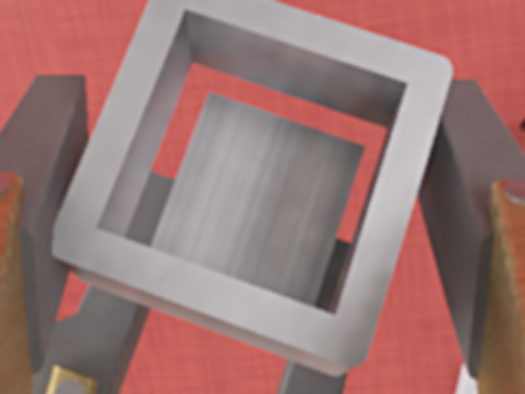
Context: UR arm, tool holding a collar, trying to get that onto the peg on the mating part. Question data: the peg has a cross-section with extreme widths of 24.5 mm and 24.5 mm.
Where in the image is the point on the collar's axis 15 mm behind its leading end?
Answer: (255, 165)
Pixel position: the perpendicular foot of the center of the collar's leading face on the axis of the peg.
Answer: (259, 191)
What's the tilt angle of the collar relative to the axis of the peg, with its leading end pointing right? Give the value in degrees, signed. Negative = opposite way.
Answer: 0
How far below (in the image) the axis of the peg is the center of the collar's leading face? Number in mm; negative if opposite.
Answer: -0.1
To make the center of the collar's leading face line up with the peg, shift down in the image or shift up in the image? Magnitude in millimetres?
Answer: Down, 0.1 mm
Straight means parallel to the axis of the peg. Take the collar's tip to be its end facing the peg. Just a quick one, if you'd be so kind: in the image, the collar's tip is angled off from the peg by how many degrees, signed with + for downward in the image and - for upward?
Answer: +4°
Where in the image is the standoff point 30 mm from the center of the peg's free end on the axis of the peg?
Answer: (262, 162)
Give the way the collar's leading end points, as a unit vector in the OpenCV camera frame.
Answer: [0.01, 0.37, 0.93]
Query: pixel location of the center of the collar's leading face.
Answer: (254, 191)
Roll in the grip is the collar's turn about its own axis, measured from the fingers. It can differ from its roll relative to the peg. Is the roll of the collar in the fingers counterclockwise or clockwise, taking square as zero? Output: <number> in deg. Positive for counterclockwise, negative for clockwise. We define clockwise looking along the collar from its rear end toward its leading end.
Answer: -19
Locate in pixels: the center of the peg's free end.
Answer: (259, 196)
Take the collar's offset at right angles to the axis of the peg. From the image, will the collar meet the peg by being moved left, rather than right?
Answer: No
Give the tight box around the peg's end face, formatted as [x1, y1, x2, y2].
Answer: [149, 90, 366, 309]
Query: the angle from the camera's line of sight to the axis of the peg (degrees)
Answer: 8°
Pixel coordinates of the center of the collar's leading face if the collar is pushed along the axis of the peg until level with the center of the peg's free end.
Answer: (254, 196)
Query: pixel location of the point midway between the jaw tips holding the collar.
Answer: (254, 138)
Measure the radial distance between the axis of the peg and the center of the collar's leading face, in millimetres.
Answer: 0.7 mm
